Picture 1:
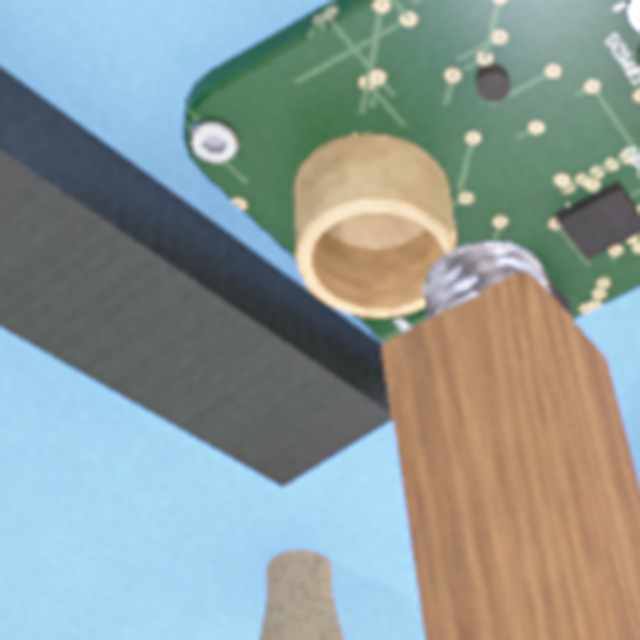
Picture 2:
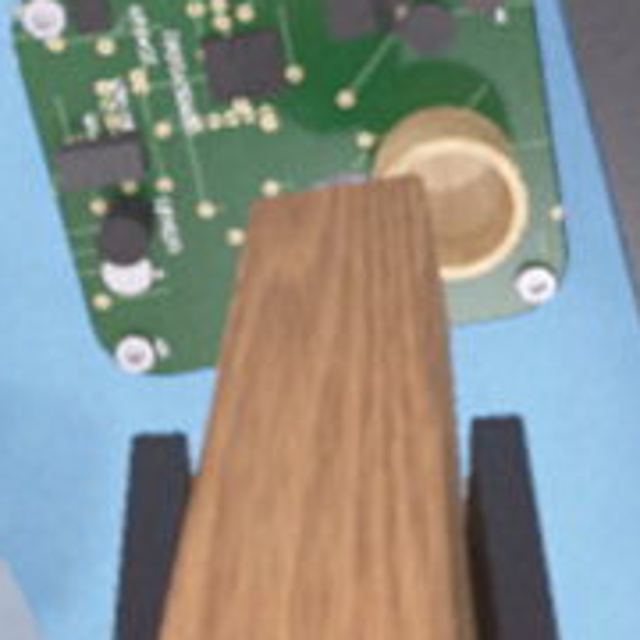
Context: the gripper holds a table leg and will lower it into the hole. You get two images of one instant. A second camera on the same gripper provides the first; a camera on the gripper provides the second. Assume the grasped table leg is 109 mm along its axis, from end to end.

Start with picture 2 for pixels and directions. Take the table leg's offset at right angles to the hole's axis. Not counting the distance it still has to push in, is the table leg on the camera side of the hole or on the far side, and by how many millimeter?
On the camera side, 2.8 mm.
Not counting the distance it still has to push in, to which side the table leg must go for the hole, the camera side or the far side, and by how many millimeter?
To the far side, 2.8 mm.
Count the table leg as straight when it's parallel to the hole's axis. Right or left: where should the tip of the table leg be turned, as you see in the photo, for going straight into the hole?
left
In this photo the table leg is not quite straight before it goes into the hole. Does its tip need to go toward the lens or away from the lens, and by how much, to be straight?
Toward the lens, 1.8°
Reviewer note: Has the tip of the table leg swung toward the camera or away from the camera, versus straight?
The tip has swung 1.8° away from the camera.
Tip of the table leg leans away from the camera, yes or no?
Yes
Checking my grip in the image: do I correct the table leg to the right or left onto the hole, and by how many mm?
Right, 12.9 mm
